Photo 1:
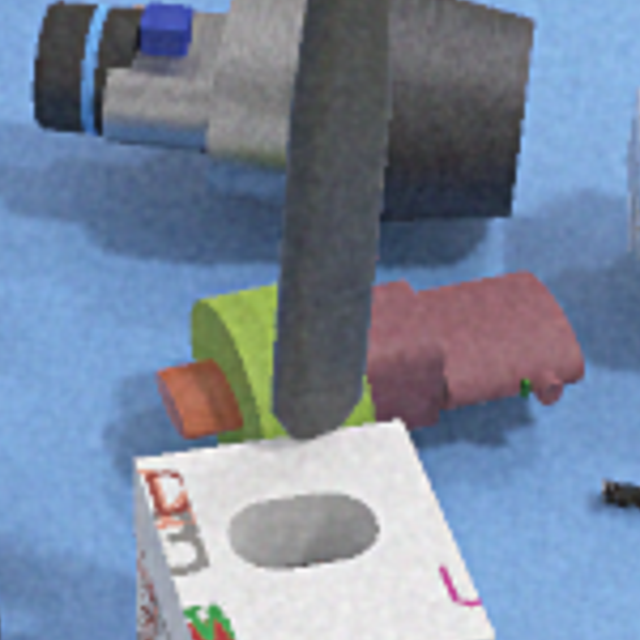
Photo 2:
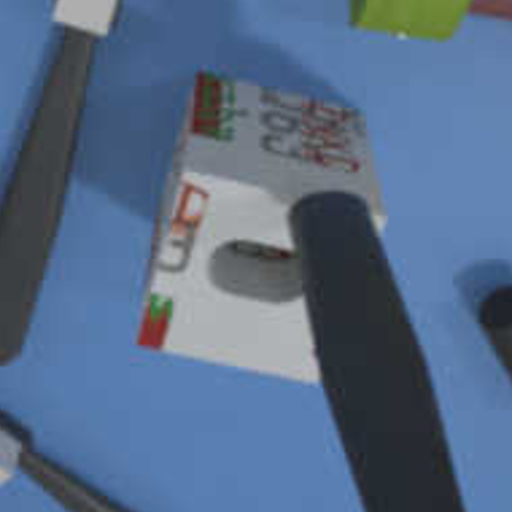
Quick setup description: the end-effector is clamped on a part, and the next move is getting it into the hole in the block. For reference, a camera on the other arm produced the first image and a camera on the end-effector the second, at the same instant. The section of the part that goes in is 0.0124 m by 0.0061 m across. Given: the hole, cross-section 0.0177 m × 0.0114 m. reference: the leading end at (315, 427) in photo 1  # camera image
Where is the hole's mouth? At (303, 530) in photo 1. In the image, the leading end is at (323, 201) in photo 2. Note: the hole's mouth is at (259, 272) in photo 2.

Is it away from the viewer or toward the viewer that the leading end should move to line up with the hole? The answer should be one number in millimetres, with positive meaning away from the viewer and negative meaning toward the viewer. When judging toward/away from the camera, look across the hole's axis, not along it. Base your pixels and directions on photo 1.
-17
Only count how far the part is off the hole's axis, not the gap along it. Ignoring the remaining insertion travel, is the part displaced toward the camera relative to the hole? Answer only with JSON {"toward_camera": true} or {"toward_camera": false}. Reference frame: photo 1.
{"toward_camera": false}
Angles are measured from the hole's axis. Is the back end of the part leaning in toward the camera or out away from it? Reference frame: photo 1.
away
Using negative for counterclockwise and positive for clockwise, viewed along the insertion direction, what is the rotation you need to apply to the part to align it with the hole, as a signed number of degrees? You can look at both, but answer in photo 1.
+22°
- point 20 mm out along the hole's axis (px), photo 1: (312, 400)
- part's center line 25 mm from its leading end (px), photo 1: (329, 250)
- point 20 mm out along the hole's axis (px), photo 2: (260, 357)
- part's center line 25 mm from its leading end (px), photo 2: (350, 291)
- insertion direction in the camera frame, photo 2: [0.01, -0.48, 0.88]
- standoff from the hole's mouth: 0 mm
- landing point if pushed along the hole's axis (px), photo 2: (323, 200)
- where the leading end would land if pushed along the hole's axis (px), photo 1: (315, 429)
